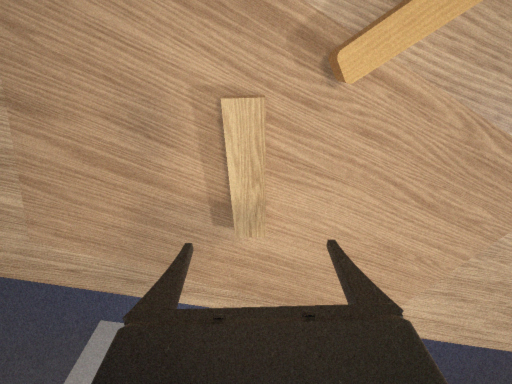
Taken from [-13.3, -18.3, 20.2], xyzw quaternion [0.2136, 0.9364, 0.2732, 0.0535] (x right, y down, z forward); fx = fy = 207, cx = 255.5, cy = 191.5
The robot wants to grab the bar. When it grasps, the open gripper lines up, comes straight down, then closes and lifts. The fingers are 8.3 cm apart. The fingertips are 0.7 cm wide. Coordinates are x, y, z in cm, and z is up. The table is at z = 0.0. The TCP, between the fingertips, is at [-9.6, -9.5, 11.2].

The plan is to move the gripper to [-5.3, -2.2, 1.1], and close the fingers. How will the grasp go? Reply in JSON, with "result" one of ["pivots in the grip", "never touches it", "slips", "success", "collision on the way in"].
{"result": "success"}

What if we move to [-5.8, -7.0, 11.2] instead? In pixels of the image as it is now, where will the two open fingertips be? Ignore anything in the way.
[169, 284] and [285, 281]

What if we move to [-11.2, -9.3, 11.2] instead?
[217, 239] and [354, 235]

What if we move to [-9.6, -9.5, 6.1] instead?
[207, 199] and [308, 197]

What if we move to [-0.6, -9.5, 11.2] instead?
[87, 285] and [204, 282]

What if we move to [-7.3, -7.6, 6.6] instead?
[196, 228] and [291, 226]

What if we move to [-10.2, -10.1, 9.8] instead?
[201, 222] and [327, 219]

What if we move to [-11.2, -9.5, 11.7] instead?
[214, 244] and [356, 240]

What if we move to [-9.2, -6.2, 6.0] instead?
[224, 227] and [315, 225]
